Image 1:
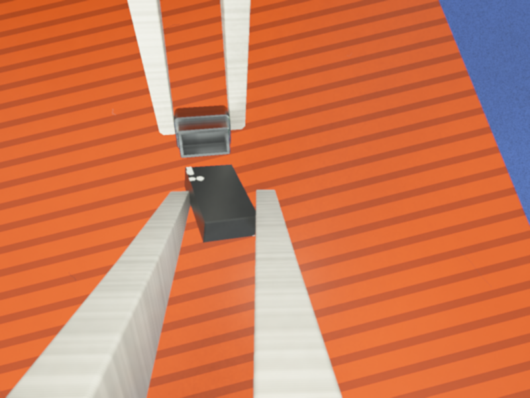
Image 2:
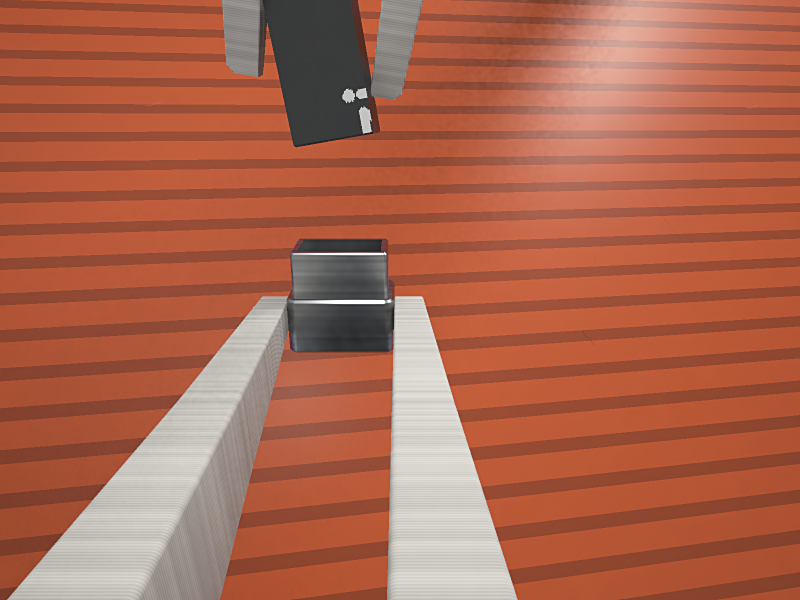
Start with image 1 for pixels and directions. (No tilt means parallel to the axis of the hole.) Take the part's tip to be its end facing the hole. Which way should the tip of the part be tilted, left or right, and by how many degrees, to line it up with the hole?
Right, 10 degrees

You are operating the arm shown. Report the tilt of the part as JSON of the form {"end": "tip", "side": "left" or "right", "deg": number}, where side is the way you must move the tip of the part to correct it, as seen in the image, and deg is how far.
{"end": "tip", "side": "right", "deg": 10}

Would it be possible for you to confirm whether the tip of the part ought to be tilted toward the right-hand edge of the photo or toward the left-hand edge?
It ought to be tilted toward the right-hand edge.

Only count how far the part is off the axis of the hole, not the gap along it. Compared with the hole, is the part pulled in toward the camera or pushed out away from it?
Pushed out

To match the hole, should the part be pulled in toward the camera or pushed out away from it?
Pulled in

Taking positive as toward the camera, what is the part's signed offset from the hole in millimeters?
-2 mm

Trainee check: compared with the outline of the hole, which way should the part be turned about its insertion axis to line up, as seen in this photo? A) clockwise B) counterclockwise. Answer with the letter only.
B

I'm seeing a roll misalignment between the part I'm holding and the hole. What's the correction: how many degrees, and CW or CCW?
7° CCW

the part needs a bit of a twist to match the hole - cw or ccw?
ccw

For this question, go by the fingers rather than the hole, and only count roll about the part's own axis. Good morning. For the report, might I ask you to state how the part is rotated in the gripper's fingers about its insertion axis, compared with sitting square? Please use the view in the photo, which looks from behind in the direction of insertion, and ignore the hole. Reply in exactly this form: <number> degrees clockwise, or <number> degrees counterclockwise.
9 degrees clockwise

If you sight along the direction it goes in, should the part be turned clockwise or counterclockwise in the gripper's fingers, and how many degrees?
Counterclockwise, 9 degrees

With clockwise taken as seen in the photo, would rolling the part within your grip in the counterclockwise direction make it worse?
No

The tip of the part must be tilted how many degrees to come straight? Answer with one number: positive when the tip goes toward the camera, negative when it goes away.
-6°

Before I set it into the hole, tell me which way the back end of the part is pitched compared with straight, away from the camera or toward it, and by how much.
Away from the camera by 6°

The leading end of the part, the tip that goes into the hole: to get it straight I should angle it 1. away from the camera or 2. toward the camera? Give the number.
1
